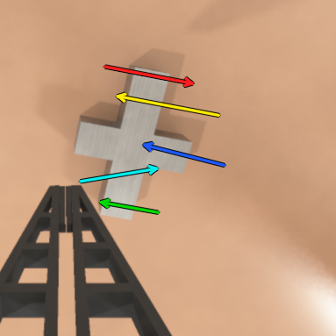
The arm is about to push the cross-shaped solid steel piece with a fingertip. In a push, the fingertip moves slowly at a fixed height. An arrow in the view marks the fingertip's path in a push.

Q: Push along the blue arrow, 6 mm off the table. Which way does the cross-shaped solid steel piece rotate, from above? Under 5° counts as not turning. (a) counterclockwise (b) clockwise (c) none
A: c
